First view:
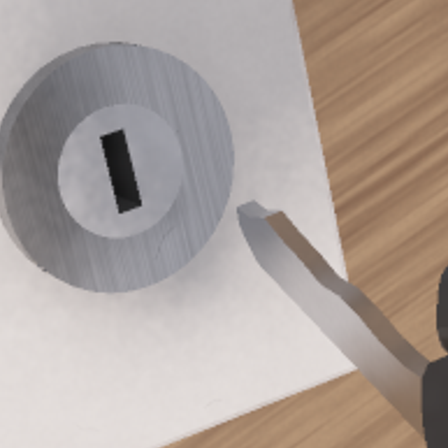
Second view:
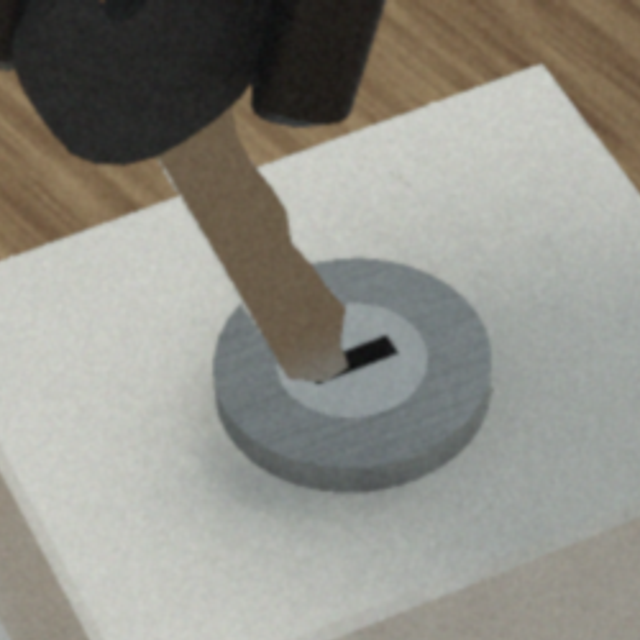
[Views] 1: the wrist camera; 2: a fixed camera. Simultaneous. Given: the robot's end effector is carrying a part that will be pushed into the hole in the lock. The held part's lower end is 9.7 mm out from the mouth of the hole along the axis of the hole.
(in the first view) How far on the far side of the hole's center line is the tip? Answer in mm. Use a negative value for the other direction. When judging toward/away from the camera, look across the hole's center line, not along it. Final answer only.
+9.5

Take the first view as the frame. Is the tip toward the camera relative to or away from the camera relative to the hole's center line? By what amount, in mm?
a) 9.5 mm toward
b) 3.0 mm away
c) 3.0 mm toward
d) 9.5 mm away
d

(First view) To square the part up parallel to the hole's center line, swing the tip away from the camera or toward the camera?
Away

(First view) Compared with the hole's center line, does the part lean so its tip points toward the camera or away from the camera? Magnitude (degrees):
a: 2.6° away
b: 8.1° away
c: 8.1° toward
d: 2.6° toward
c

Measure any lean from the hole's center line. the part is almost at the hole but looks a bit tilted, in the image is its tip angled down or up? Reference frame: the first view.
its tip is angled up.

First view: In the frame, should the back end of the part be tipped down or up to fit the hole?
up

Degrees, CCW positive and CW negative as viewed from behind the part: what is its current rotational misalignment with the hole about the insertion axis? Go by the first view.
3.9°

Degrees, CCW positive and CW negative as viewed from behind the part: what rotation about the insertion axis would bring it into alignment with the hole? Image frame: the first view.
-3.9°
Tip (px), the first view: (246, 213)
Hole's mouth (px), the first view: (121, 171)
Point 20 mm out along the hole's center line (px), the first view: (207, 204)
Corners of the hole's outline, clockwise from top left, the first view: (99, 136), (123, 128), (142, 205), (118, 214)
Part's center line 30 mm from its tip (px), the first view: (414, 383)
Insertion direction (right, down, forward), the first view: [-0.31, -0.25, 0.92]
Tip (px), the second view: (331, 368)
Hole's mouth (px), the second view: (351, 360)
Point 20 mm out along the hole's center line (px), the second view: (345, 202)
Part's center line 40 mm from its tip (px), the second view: (160, 65)
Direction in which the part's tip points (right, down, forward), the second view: [0.35, 0.50, 0.79]
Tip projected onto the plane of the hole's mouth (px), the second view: (335, 441)
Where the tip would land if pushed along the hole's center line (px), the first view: (202, 196)
